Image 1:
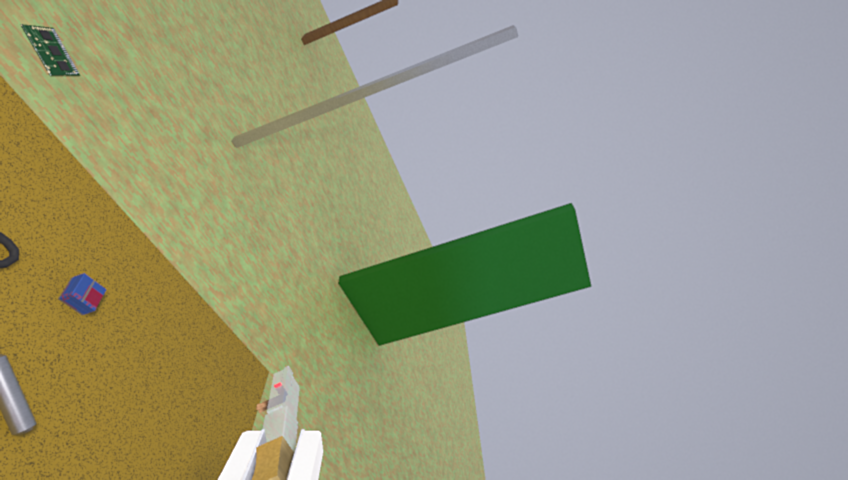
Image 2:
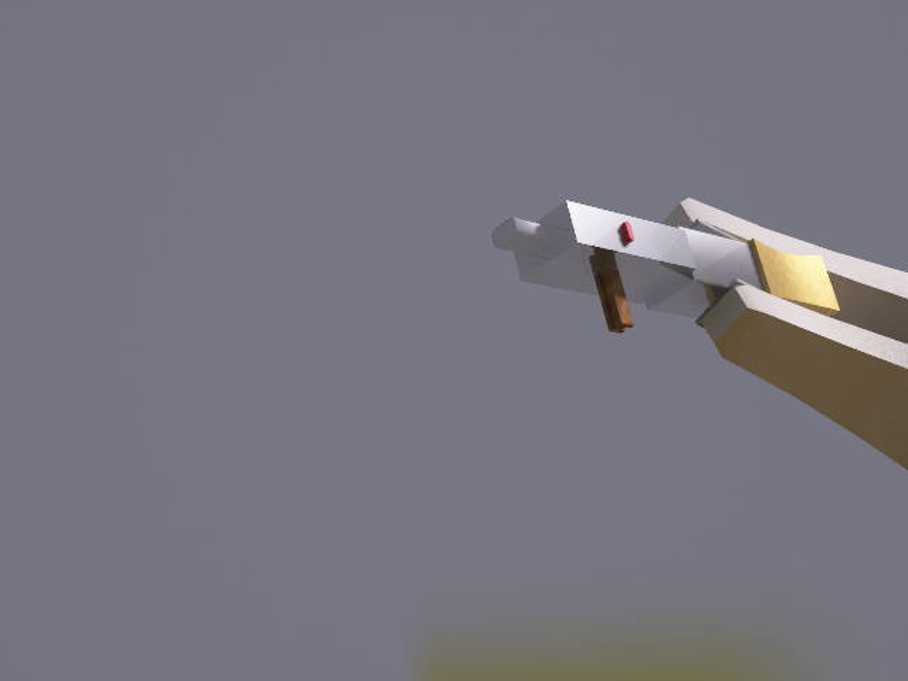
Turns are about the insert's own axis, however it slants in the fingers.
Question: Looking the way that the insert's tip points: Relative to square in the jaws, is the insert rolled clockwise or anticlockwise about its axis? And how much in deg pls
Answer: anticlockwise, 21°
